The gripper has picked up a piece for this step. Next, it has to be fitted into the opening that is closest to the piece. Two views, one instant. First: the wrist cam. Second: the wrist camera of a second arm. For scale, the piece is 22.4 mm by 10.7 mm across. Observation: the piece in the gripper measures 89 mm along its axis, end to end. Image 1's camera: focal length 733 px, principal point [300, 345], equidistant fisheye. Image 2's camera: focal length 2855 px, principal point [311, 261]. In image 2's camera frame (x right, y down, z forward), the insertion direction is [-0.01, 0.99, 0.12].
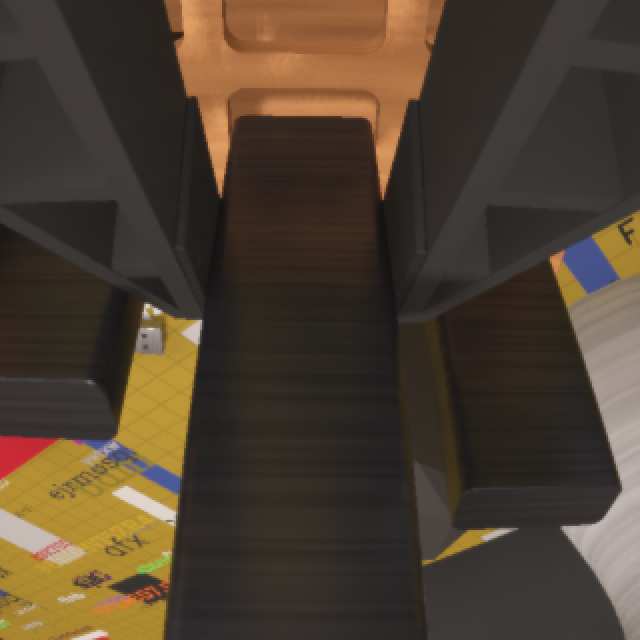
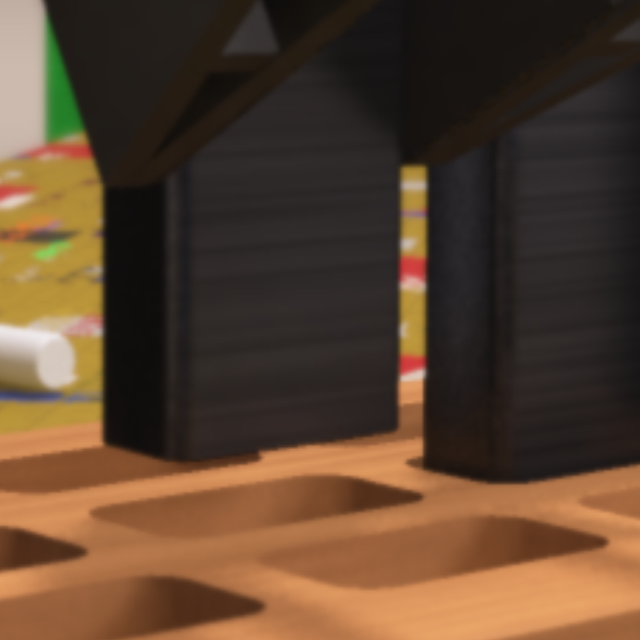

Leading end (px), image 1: [302, 143]
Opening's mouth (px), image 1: [303, 123]
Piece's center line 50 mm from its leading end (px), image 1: [299, 379]
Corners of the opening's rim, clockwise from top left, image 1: [225, 87], [381, 89], [375, 159], [229, 157]
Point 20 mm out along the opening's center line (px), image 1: [302, 191]
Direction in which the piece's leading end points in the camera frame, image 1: [0.01, -0.73, 0.68]
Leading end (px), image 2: [252, 437]
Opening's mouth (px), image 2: [258, 504]
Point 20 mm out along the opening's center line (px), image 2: [260, 241]
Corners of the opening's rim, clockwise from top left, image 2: [69, 510], [328, 470], [443, 498], [179, 542]
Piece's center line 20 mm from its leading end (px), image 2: [254, 174]
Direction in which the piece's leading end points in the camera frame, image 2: [-0.01, 0.99, 0.12]
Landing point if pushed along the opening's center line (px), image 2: [252, 502]
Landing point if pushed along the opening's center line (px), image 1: [302, 128]
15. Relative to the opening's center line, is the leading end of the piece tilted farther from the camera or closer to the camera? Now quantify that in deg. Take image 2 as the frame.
0°
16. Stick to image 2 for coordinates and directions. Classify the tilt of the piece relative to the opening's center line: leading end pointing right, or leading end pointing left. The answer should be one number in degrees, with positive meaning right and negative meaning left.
0
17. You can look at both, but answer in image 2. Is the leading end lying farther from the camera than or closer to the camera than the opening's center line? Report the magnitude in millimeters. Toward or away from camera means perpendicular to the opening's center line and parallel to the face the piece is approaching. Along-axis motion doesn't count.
Farther, 0.8 mm
